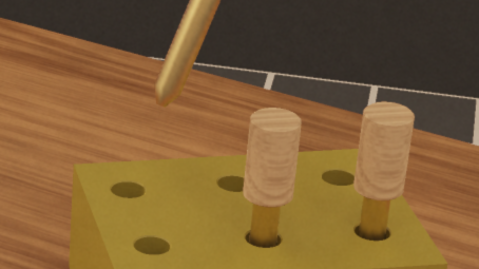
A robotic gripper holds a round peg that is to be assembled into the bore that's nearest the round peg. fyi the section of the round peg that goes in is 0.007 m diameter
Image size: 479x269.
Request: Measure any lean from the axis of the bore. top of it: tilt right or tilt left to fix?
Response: left

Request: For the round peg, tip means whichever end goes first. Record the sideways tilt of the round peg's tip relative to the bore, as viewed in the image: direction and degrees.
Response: Left, 19°

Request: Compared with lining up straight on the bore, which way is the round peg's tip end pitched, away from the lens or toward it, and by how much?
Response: Toward the lens, 25°

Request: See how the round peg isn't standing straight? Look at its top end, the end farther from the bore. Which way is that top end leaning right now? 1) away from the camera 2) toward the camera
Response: 1

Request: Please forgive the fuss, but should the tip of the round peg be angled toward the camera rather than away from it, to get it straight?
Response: No

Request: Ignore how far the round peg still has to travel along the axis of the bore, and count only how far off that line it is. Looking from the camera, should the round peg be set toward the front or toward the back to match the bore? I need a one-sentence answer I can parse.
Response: It should be set toward the front.
